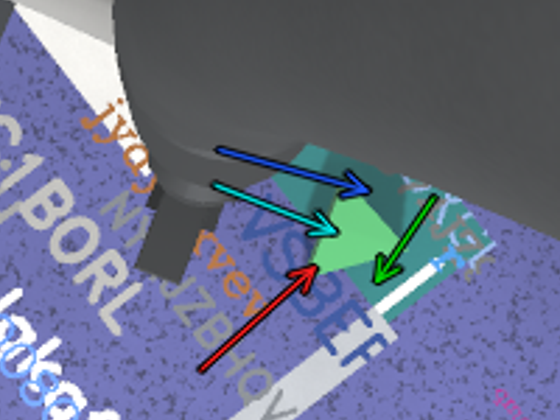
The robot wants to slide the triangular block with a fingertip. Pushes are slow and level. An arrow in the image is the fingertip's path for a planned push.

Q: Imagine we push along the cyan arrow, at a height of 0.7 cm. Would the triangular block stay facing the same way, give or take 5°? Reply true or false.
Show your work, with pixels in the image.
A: The push goes from (214, 185) to (334, 231).
In the image, it goes mostly right.
The center of mass is at (350, 236).
The push's line passes through the center of mass.
Pushing right, through the center of mass, slides it with almost no turn.
Answer: true
